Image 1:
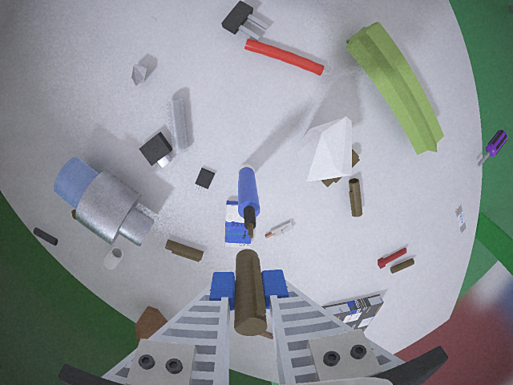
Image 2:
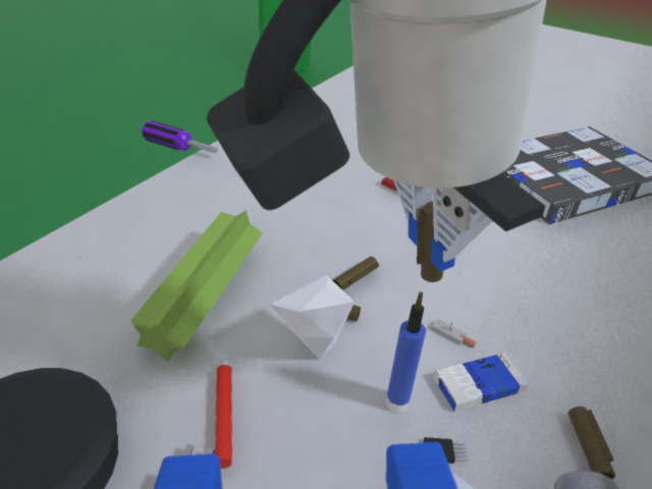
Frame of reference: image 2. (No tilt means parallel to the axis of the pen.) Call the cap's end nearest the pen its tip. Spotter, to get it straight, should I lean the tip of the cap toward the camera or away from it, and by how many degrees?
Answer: Toward the camera, 6°

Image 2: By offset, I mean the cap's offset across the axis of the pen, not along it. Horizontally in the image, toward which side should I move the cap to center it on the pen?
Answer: The left.

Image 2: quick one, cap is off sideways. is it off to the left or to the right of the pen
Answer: to the right

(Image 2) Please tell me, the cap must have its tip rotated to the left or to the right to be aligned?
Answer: To the left.

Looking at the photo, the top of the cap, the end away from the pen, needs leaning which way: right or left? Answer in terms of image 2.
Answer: right

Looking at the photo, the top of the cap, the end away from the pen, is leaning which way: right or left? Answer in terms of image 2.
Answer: left
